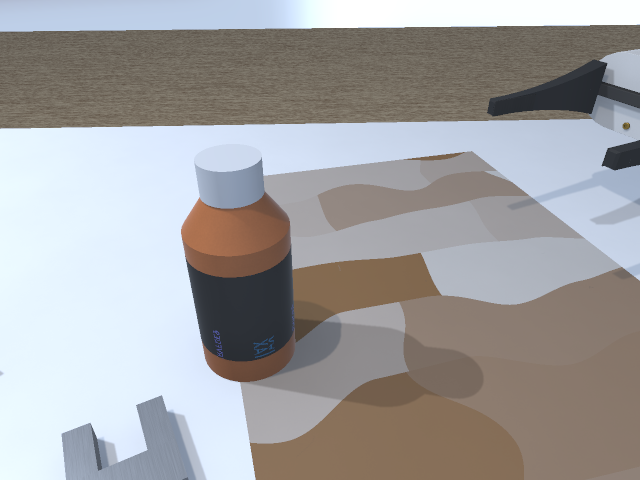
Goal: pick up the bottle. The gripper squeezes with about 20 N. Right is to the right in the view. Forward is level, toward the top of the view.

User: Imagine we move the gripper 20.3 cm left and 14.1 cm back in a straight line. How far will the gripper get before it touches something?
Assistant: About 18.1 cm
